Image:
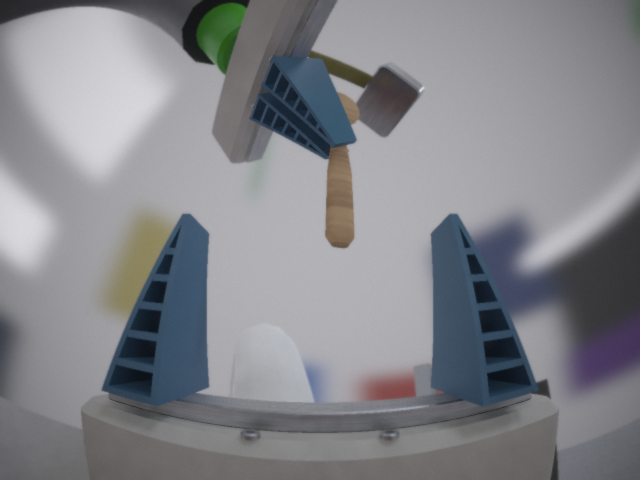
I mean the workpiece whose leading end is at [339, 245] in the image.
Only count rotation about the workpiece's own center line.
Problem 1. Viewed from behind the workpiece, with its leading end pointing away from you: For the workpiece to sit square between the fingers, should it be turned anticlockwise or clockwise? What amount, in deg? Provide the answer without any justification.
Anticlockwise, 14°
